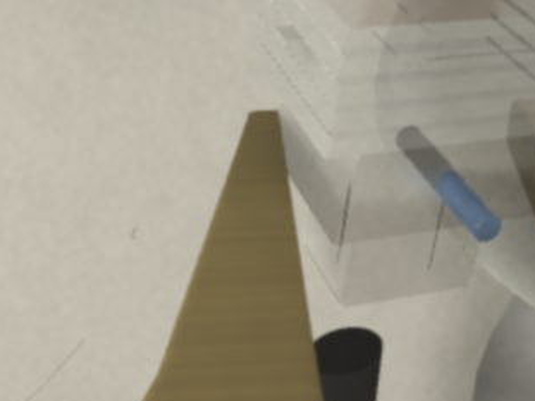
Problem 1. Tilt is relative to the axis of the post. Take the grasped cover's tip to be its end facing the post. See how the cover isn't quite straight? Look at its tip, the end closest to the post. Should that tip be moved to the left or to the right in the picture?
Right
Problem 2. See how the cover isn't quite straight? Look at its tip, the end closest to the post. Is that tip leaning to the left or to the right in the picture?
Left
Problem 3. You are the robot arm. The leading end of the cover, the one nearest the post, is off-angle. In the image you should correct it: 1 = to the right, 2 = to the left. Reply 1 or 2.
1
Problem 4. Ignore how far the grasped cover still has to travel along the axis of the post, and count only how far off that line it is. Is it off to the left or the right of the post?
right
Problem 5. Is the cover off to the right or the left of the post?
It's off to the right.
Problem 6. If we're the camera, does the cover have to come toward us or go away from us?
toward us
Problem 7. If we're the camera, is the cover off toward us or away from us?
away from us
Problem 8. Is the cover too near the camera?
No
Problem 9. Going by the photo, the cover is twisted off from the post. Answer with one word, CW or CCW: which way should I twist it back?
CCW
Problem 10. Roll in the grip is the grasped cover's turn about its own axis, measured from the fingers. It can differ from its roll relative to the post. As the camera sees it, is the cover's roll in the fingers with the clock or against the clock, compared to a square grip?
against the clock
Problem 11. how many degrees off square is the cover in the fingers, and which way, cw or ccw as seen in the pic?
15.5° ccw
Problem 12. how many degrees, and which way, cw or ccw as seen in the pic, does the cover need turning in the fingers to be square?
15.5° cw
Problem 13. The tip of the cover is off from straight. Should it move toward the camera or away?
away
